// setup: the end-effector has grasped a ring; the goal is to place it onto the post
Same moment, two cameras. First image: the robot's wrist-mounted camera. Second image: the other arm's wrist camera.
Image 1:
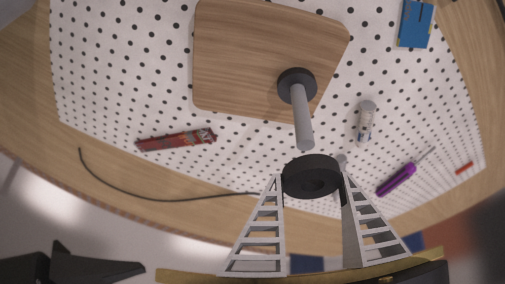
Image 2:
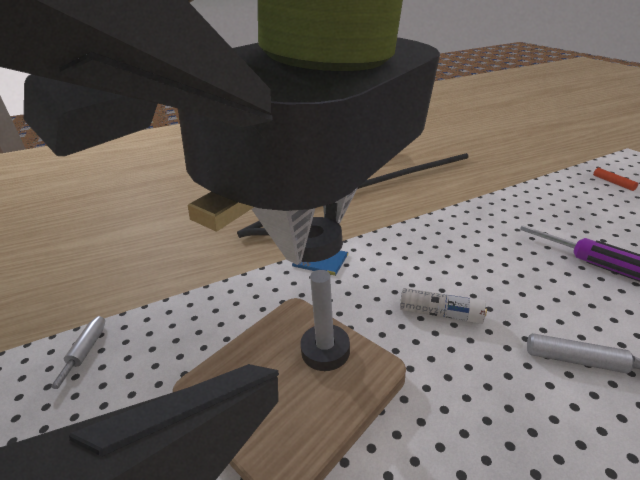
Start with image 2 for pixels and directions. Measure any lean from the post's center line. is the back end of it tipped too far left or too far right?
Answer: left
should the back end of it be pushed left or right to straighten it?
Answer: right
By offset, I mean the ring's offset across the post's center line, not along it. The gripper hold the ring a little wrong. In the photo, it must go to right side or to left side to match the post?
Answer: Right side
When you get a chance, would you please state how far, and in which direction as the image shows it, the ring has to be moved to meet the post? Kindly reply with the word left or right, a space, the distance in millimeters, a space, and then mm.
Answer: right 1.9 mm
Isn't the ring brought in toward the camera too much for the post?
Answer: No
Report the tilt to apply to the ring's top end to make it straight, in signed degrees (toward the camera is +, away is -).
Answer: +2°
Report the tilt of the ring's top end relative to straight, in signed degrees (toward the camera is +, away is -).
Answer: -2°
